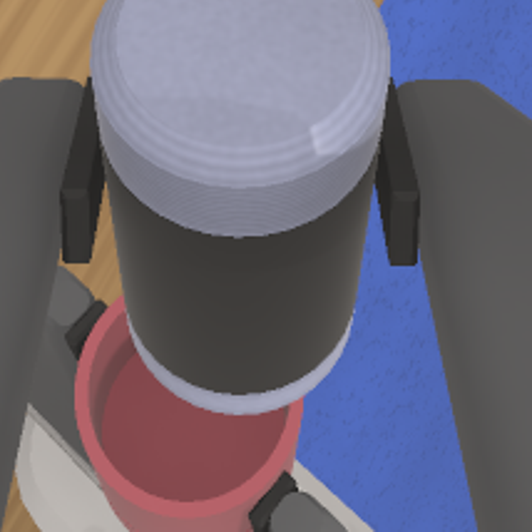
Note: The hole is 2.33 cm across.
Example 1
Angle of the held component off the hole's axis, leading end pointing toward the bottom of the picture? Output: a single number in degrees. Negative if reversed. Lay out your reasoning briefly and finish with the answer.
Leading end at (239, 303)
30 mm back along its center line: (239, 144)
If it were straight, that would be at (240, 185)
The difference has a component of 42.1 px toward the top of the picture
At about 12.07 px/mm, that's 42.1 / 12.07 = 3.5 mm
Its tail end leans asin(3.5 / 30) = 7° that way, so its leading end points toward the bottom of the picture
Final answer: 7
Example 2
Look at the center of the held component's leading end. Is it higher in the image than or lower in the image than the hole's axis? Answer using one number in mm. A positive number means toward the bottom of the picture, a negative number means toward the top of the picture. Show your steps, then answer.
Leading end at (239, 303), hole at (189, 386)
Gap along the axis ≈ 28.0 mm
Pushed straight in, it lands at (238, 378)
Its miss has a component of 8.2 px toward the top of the picture
Scale that way ≈ 9.36 px/mm
Offset = 8.2 / 9.36 = 0.9 mm
Final answer: -0.9
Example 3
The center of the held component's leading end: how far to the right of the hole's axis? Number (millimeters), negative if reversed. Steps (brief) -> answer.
Leading end at (239, 303), hole at (189, 386)
Gap along the axis ≈ 28.0 mm
Pushed straight in, it lands at (238, 378)
Its miss has a component of 49.5 px right
Scale that way ≈ 8.69 px/mm
Offset = 49.5 / 8.69 = 5.7 mm
Final answer: 5.7
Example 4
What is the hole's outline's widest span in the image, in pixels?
219
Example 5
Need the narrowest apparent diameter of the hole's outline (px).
202
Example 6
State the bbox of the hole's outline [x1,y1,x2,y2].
[88, 283, 290, 501]
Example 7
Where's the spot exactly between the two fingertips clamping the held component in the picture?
(239, 106)
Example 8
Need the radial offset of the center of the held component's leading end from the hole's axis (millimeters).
5.8
